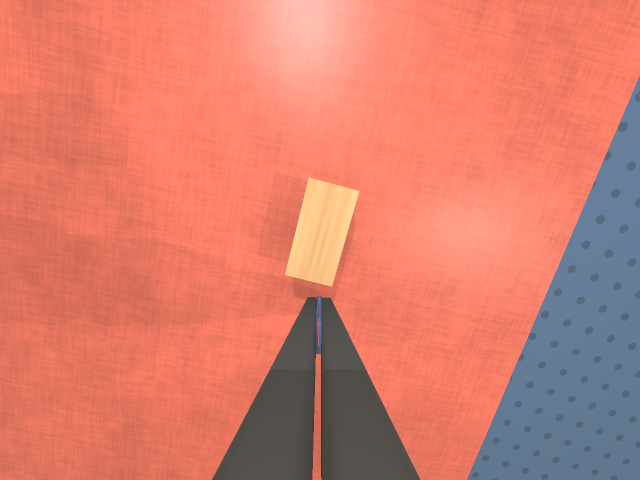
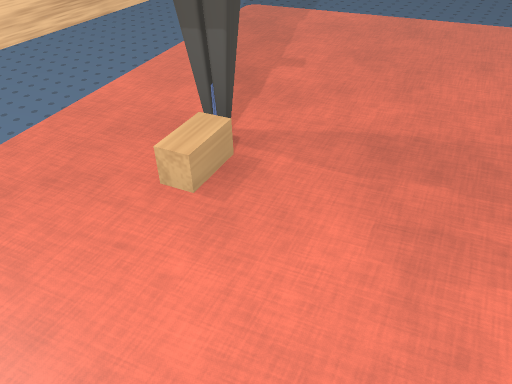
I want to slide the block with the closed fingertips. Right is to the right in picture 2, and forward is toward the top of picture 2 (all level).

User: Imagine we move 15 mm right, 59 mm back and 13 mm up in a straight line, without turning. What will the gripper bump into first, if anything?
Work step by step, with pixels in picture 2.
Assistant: Path of the gripper's tip: (219, 122) to (236, 148)
Height above the table: 8 mm to 21 mm
After 16 mm, a finger hits the block at (206, 113).
Answer: The block
